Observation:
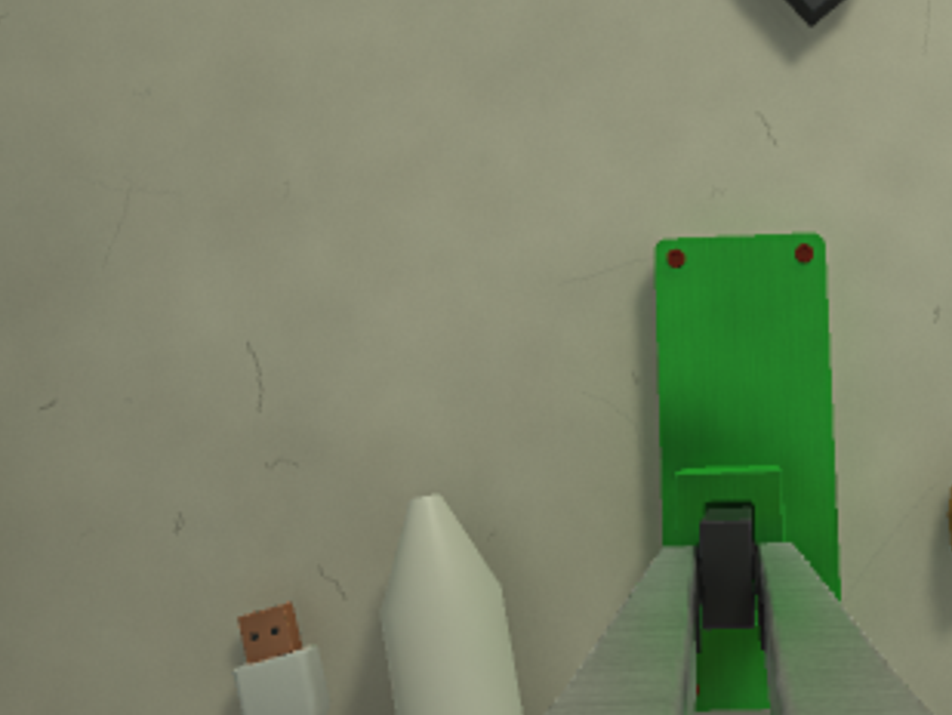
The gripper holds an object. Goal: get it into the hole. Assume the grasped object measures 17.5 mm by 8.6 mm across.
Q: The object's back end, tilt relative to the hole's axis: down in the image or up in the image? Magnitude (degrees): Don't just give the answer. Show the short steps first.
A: Tip at x=730, y=552
20 mm back along its center line: x=728, y=567
If it were straight, that would be at x=728, y=567
The difference has a component of 0.1 px up in the image
At about 5.87 px/mm, that's 0.1 / 5.87 = 0.0 mm
Its back end leans asin(0.0 / 20) = 0° that way
So: 0°
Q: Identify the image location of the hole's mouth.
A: x=730, y=548
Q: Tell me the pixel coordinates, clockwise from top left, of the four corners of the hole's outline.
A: x=703, y=501, x=753, y=500, x=757, y=596, x=706, y=597
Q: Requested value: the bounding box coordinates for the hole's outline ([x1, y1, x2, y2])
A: [703, 500, 757, 597]
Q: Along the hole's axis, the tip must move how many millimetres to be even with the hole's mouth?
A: Can't tell exactly from nearly end-on: roughly 0 to 9 mm. A side view would settle it.
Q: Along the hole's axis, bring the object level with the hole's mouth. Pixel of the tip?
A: x=731, y=550
